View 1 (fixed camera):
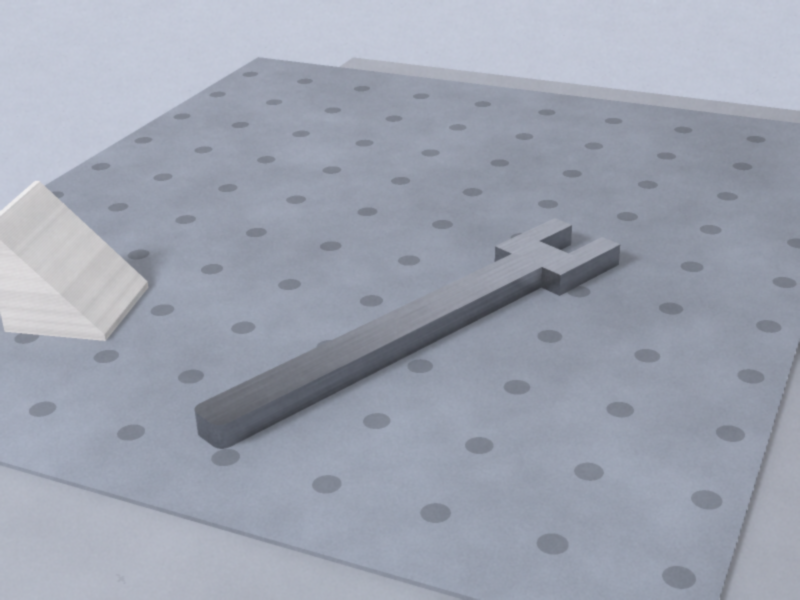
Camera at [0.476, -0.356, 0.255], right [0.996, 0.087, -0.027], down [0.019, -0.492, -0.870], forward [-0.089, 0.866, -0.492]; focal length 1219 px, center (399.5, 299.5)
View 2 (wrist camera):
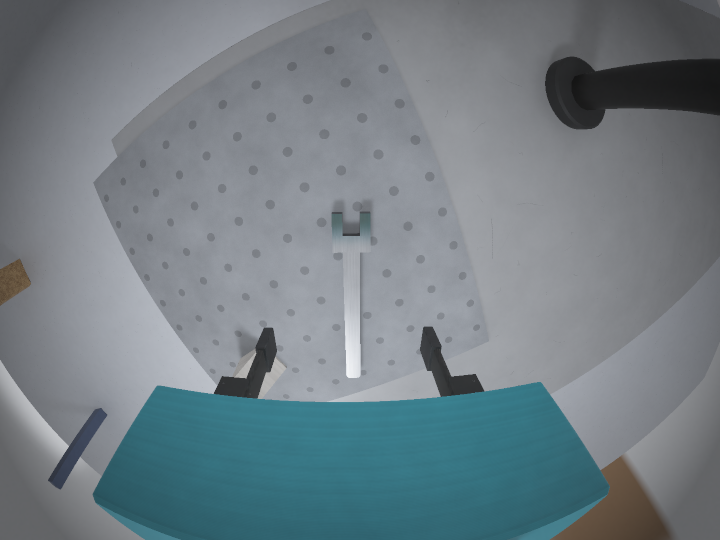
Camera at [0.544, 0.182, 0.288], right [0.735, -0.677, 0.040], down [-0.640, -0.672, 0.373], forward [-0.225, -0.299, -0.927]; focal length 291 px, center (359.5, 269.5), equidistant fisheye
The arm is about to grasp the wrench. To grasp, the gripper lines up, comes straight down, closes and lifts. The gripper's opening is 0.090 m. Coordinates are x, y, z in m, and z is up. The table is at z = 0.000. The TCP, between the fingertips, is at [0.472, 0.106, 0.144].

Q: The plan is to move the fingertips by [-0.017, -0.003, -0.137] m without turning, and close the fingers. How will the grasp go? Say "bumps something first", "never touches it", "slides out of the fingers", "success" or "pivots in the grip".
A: success
